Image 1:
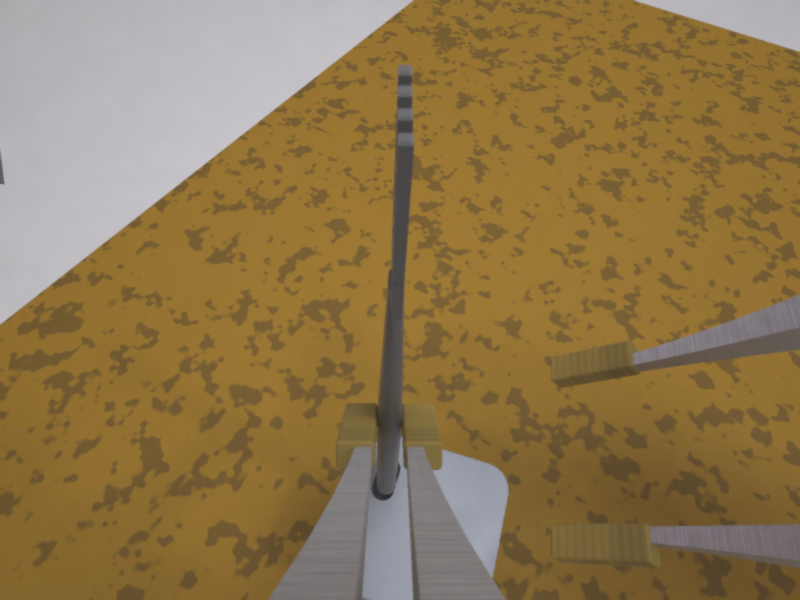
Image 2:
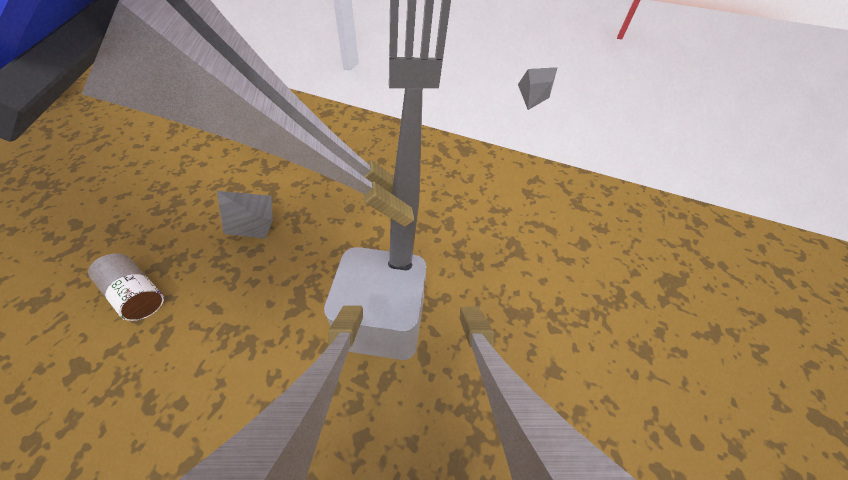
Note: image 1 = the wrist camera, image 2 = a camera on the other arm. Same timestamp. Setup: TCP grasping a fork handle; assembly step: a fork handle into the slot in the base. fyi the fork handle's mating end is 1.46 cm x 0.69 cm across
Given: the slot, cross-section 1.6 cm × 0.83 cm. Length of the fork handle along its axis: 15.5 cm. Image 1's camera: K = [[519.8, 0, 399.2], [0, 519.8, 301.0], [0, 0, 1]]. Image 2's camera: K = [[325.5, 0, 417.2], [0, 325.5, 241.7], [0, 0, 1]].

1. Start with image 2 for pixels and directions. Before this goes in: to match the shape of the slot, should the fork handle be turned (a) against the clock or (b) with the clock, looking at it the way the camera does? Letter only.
b
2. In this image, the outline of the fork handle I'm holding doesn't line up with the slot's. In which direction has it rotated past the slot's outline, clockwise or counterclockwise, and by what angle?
Counterclockwise, 17°.
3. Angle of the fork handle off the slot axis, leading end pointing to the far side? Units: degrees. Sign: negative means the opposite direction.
+1
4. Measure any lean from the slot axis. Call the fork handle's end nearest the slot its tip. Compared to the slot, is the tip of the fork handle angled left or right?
Left.
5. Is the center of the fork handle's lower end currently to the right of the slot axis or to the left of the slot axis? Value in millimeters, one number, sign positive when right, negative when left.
+0.2
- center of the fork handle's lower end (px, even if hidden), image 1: (386, 477)
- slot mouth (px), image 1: (386, 478)
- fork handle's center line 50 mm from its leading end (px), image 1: (389, 422)
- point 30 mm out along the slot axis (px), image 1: (386, 453)
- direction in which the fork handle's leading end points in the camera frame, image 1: [-0.04, 0.60, 0.80]
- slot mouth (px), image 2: (400, 264)
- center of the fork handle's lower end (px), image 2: (400, 264)
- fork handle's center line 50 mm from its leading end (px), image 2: (404, 211)
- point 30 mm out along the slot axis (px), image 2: (399, 235)
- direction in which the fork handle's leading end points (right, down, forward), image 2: [-0.08, 0.61, 0.79]
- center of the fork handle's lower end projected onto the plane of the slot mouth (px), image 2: (400, 264)
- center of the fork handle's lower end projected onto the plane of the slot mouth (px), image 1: (386, 477)
